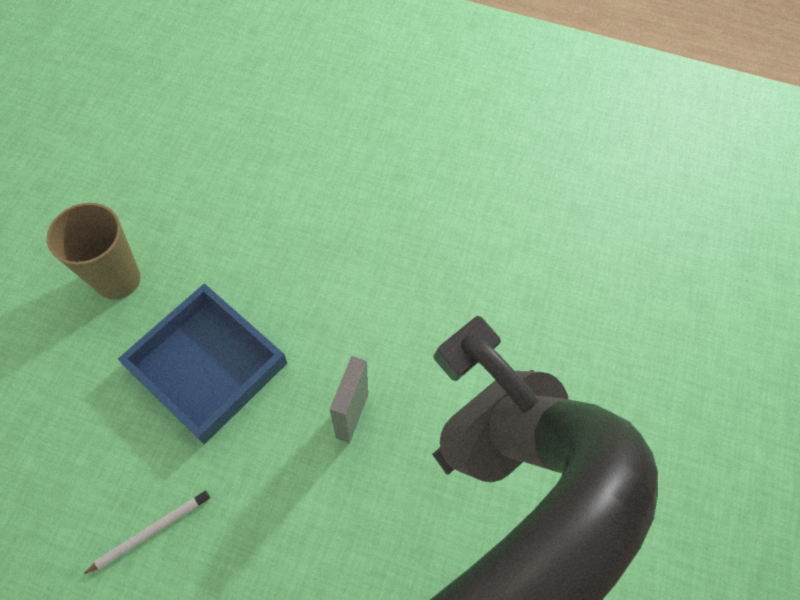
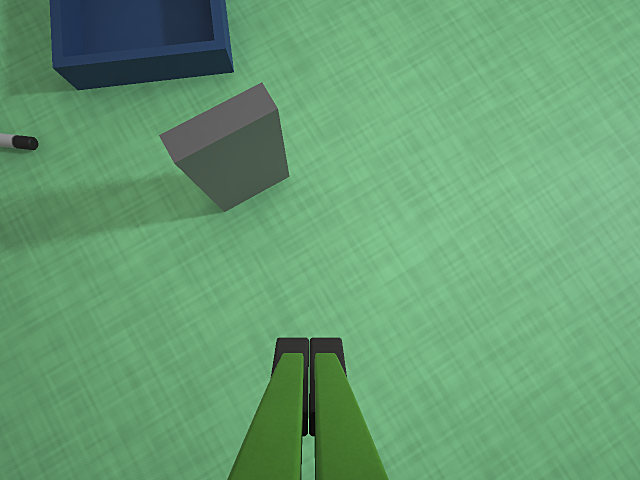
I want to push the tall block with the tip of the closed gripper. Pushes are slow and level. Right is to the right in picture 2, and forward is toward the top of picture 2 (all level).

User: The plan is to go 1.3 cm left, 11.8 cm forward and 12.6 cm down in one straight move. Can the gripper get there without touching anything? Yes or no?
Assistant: No
